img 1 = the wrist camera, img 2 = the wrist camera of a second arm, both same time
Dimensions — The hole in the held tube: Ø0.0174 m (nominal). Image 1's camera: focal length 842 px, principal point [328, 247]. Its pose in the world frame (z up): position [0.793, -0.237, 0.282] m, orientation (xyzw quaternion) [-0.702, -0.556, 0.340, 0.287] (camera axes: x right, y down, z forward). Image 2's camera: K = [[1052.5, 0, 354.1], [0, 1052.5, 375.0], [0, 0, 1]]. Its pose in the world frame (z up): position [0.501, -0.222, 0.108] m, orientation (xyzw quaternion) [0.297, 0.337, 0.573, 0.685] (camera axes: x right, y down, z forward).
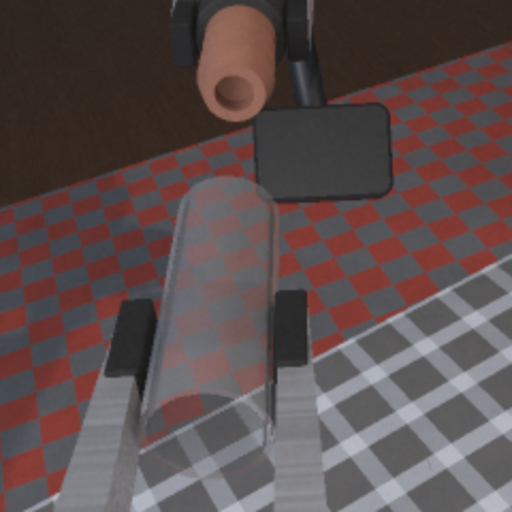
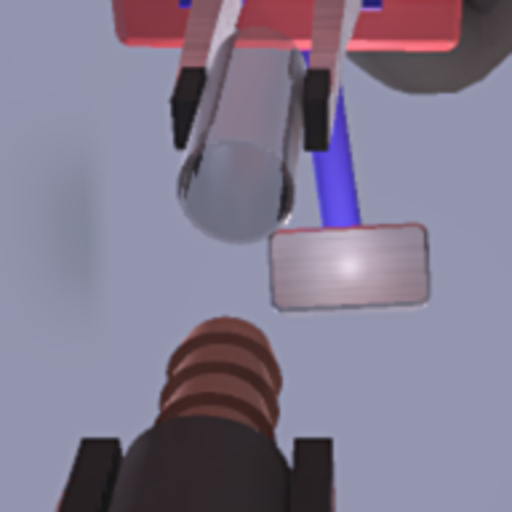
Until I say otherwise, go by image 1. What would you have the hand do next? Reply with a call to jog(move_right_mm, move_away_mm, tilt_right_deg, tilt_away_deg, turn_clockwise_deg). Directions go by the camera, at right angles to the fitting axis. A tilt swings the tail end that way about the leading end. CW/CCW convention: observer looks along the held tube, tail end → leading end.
jog(-1.7, -11.9, 0, 0, 0)

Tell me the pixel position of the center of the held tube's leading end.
[229, 217]

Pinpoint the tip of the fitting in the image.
[234, 93]

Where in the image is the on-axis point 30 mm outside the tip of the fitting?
[225, 168]

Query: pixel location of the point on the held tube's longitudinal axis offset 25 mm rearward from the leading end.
[220, 302]

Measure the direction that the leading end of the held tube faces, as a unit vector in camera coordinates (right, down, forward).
[-0.04, -0.60, 0.80]

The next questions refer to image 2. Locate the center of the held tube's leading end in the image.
[235, 193]

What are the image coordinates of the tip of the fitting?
[228, 353]

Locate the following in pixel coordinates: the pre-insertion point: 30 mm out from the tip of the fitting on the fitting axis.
[245, 252]

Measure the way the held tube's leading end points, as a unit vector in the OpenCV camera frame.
[0.00, 0.60, -0.80]

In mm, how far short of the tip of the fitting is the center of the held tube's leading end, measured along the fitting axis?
28.6 mm

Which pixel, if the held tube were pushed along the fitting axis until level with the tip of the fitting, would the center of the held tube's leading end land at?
[218, 285]

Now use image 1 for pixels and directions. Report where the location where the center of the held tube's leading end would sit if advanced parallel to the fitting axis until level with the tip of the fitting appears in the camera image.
[236, 143]
